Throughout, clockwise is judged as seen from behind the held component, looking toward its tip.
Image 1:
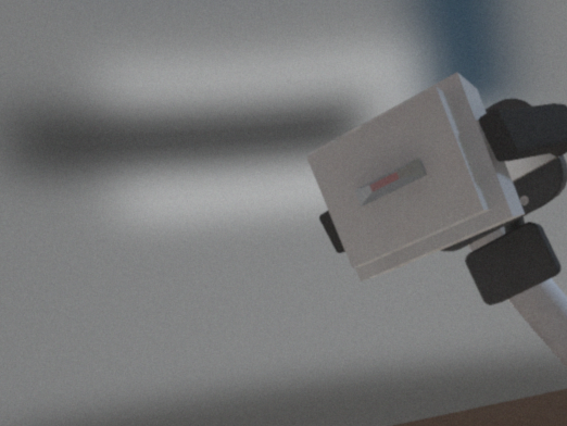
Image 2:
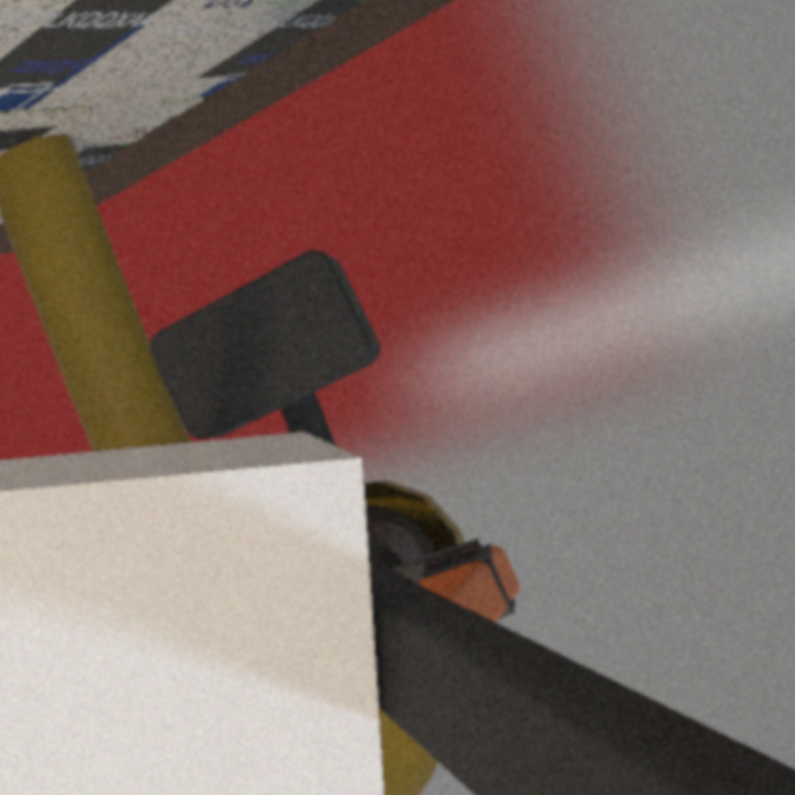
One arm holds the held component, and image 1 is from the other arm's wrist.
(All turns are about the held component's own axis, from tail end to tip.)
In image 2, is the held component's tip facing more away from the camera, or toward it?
Away
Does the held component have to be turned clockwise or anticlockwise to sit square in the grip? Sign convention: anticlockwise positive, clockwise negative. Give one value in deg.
-5
